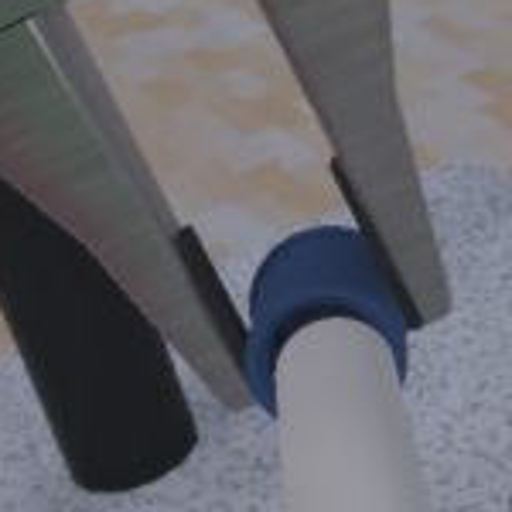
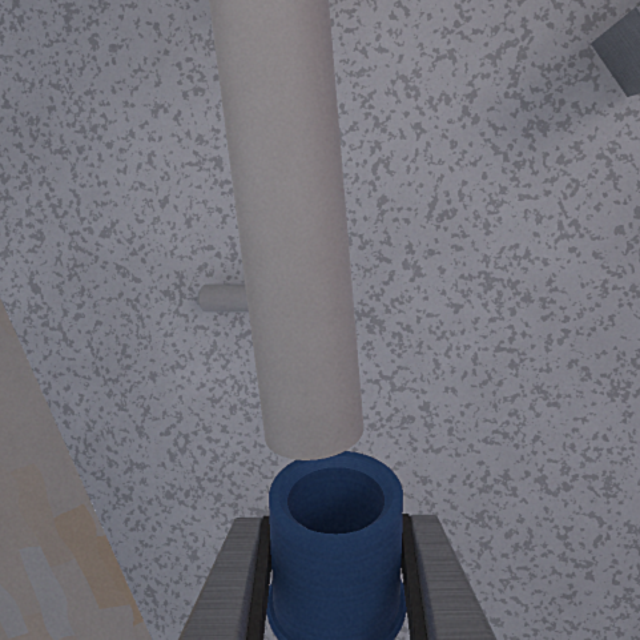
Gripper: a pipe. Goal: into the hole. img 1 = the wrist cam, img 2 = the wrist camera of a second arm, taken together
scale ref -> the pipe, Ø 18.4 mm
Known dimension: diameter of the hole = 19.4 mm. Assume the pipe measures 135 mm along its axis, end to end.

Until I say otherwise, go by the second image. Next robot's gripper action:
Swing the pipe's tail end 5° right and 3° to the near side, pivoting on its tip. Shift the pipe 4 mm right and 3 mm to the far side. Then guide it straight in.
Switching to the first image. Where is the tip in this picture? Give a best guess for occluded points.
(335, 373)
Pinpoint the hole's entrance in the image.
(326, 362)
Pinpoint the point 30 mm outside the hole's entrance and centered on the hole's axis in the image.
(319, 441)
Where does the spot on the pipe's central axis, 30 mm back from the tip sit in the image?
(349, 461)
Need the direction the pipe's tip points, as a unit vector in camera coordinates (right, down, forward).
[-0.17, -0.28, 0.95]
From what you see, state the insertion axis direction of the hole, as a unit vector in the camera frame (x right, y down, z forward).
[-0.08, -0.27, 0.96]
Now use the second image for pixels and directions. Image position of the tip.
(314, 430)
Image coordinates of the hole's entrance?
(336, 491)
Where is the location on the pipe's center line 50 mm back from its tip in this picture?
(286, 161)
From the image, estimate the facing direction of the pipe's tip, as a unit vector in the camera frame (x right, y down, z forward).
[0.08, 0.96, 0.25]
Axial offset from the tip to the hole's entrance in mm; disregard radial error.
16 mm
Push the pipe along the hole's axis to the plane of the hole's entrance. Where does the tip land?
(315, 503)
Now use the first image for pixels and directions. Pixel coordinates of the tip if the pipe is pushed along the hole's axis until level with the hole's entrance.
(338, 334)
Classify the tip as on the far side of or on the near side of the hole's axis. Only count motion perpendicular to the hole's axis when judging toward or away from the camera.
Near side
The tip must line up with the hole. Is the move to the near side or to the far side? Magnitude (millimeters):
Far side, 5 mm
